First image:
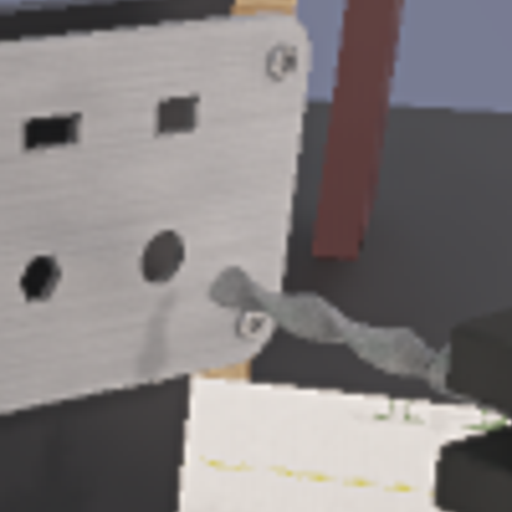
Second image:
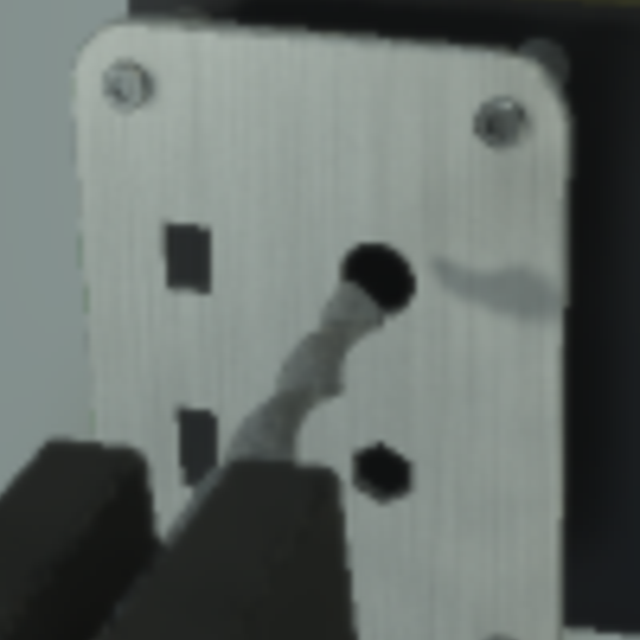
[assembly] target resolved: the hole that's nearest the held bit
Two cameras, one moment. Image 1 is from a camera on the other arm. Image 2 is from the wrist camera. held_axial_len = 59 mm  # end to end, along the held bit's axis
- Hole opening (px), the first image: (162, 257)
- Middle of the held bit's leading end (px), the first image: (220, 282)
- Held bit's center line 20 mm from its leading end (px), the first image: (350, 332)
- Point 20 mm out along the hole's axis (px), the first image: (283, 299)
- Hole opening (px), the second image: (377, 280)
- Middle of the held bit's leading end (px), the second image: (361, 305)
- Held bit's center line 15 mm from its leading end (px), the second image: (309, 384)
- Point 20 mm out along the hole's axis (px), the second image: (304, 383)
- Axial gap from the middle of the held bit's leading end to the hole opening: 8.5 mm
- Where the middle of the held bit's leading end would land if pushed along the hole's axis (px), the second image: (390, 264)
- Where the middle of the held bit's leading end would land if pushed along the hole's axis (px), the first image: (171, 265)
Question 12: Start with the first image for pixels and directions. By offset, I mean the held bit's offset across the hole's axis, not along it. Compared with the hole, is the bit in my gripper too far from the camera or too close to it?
It's too far from the camera.
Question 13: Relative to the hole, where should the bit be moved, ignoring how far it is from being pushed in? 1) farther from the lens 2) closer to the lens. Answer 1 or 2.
2
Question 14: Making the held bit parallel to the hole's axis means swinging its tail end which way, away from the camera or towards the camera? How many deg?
2° towards
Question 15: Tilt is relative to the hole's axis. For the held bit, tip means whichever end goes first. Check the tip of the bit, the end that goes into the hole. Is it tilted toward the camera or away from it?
Toward the camera
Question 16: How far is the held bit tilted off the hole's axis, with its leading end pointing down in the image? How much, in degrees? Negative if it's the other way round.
-1
